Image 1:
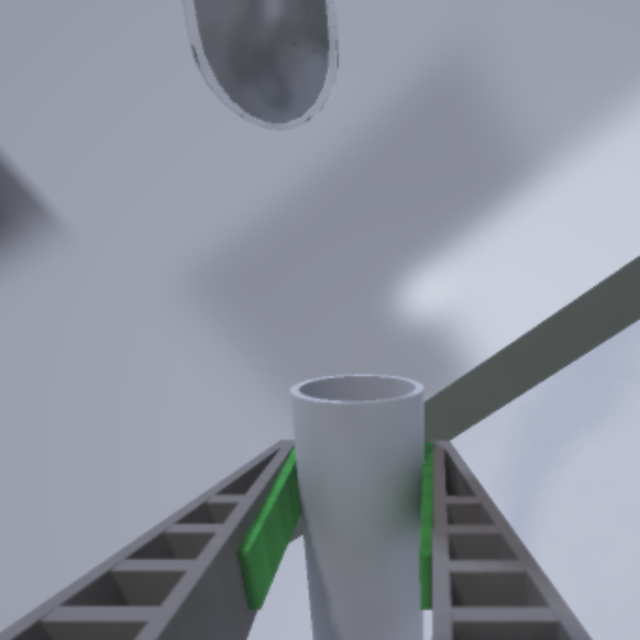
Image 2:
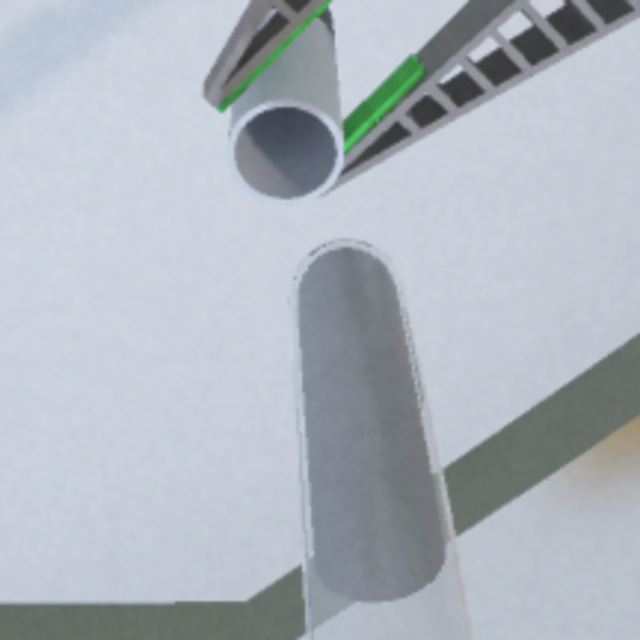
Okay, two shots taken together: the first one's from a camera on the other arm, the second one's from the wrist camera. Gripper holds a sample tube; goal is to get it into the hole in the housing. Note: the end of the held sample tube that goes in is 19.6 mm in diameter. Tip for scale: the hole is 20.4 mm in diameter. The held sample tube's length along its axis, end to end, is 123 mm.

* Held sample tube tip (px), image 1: (276, 127)
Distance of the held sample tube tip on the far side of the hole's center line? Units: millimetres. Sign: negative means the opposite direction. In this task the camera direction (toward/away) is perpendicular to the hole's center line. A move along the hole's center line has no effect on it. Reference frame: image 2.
3
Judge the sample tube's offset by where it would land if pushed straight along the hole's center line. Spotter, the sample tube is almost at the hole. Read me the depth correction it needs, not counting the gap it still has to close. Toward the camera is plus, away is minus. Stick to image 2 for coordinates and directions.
+3 mm
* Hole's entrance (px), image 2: (285, 153)
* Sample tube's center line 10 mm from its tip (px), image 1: (266, 40)
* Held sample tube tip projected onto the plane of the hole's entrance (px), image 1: (299, 393)
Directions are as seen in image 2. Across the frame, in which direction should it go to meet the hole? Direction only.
left
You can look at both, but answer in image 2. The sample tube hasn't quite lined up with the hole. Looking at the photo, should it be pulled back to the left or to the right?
It should be pulled back to the left.
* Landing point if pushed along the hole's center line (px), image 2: (336, 165)
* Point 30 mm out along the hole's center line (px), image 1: (349, 199)
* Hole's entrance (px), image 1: (358, 387)
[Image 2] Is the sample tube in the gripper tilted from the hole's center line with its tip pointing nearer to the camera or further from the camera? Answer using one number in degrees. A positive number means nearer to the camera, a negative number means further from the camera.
0.8
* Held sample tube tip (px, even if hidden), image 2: (343, 266)
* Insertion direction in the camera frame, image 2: [-0.01, -0.63, 0.78]
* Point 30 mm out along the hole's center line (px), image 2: (284, 228)
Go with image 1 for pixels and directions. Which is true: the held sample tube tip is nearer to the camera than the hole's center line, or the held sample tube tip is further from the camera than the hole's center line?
Nearer
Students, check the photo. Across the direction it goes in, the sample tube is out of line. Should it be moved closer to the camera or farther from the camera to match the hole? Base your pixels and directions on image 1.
Farther
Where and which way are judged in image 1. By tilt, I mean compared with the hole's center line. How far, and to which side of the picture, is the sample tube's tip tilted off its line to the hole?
2.1° to the right
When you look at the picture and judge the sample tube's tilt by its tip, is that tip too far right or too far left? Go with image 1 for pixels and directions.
The tip is too far right.
